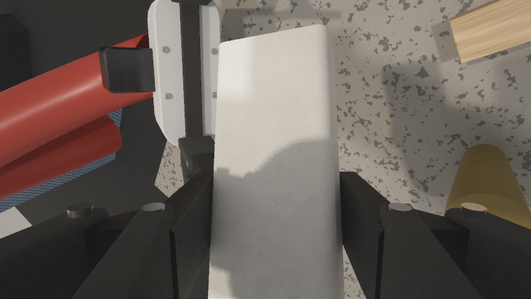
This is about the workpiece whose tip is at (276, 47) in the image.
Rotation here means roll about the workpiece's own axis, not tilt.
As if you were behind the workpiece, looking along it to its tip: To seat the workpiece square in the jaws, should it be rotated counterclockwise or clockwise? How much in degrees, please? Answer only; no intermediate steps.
Clockwise, 18 degrees
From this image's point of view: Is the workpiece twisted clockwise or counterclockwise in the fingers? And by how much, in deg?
Counterclockwise, 18 degrees
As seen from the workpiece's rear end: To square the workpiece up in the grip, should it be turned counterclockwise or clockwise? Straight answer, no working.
Clockwise
